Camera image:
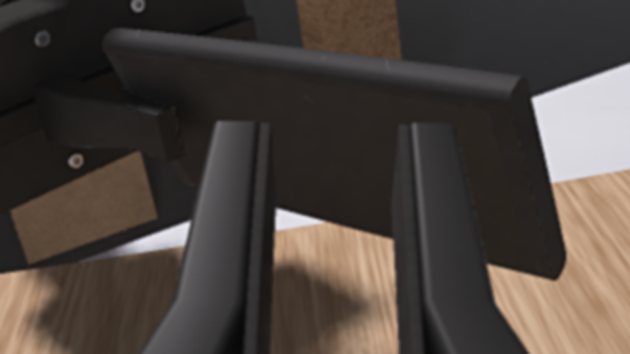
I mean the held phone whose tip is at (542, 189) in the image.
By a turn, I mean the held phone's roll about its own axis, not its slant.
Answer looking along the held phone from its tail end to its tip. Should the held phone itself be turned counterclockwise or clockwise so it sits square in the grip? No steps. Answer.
counterclockwise
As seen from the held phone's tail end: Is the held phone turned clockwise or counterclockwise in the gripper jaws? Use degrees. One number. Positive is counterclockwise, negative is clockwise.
-18
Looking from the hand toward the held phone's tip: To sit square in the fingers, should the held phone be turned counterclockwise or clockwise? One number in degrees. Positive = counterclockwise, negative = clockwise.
18
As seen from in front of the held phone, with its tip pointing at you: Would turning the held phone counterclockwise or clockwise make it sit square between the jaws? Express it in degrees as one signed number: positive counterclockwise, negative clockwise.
-18
